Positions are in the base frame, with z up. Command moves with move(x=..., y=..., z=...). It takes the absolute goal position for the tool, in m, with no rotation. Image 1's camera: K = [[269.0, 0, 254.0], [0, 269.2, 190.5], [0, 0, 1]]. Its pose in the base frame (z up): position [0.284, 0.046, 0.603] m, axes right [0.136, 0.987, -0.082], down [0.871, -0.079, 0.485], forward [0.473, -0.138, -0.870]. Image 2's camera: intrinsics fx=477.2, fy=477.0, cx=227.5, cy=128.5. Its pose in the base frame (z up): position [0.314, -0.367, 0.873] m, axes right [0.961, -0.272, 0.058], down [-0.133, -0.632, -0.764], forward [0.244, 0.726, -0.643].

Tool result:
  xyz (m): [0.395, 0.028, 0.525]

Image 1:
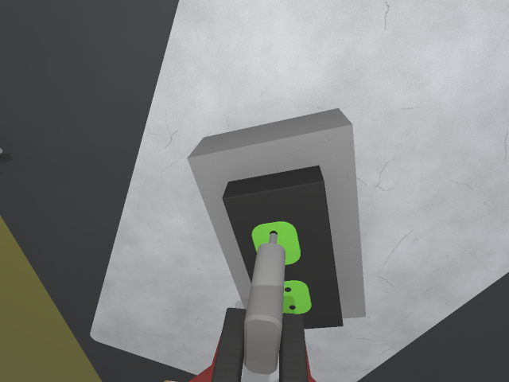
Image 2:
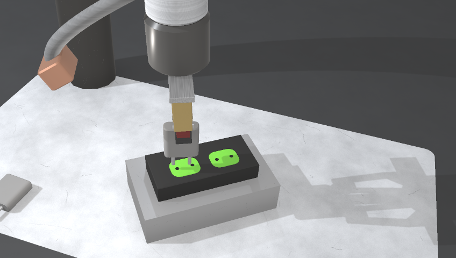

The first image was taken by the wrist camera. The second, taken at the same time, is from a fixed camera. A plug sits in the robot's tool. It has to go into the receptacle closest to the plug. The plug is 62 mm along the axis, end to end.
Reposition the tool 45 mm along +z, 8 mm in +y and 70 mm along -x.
move(x=0.325, y=0.036, z=0.570)
